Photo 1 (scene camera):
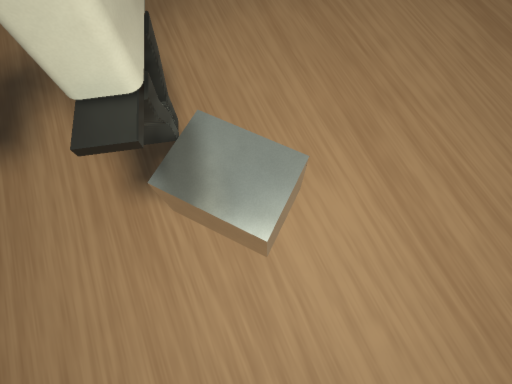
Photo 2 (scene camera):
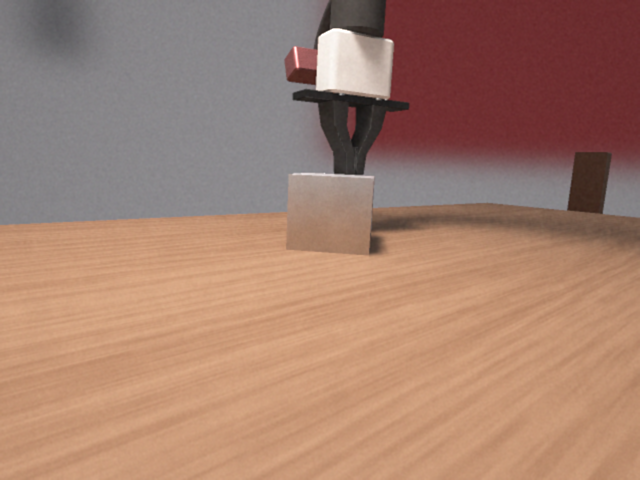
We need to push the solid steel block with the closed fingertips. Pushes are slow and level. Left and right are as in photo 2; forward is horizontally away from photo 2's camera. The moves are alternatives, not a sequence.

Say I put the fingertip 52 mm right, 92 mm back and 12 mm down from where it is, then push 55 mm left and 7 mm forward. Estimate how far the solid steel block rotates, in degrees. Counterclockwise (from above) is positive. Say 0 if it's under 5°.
-27

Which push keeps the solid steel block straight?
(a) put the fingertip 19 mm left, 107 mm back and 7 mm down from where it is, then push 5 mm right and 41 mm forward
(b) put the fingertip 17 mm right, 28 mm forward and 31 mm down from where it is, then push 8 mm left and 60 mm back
(a)
